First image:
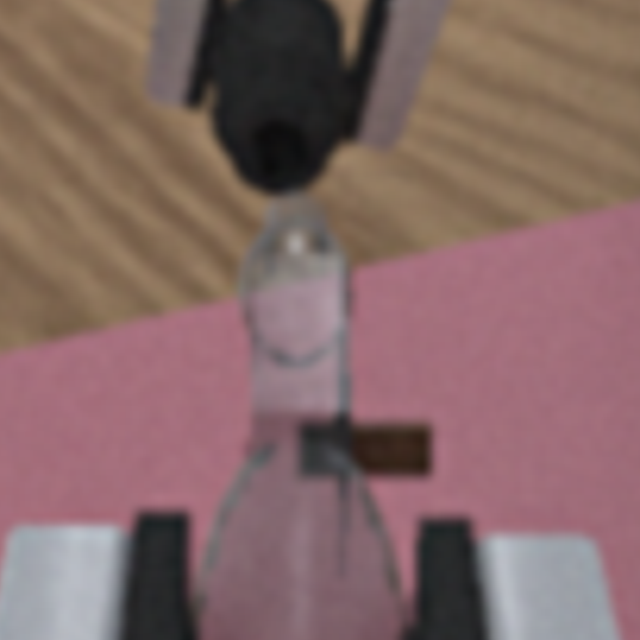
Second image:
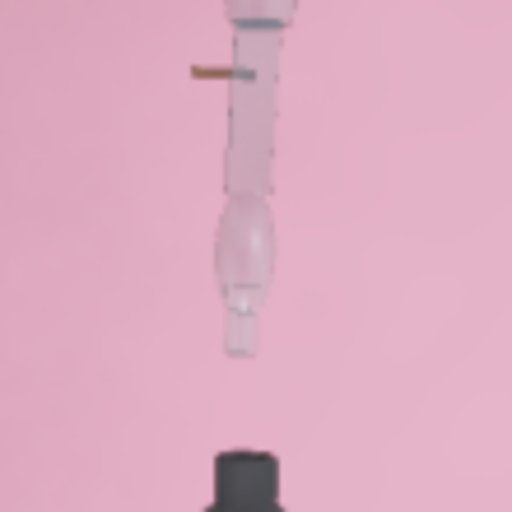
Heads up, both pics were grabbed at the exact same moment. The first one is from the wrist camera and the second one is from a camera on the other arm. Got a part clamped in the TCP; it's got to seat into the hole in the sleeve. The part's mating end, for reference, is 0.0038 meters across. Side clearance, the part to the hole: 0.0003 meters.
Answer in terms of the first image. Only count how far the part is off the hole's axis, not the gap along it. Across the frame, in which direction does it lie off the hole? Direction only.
right
